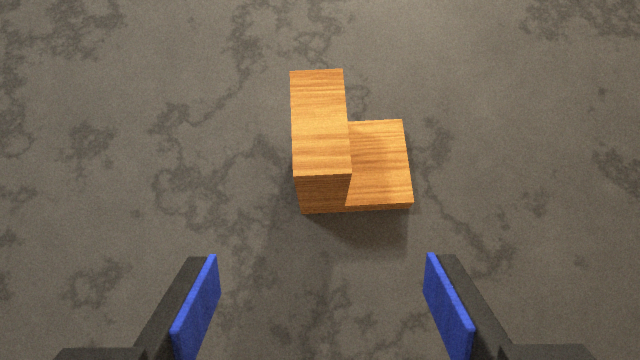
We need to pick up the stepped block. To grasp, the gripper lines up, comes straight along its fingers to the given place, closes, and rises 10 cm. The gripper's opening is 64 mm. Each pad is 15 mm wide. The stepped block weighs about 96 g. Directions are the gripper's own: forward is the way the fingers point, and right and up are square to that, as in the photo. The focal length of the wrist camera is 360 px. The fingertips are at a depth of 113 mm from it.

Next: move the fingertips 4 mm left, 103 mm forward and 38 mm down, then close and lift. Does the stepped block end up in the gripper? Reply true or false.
false

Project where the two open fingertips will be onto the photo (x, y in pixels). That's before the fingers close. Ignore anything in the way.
[263, 227] and [367, 226]
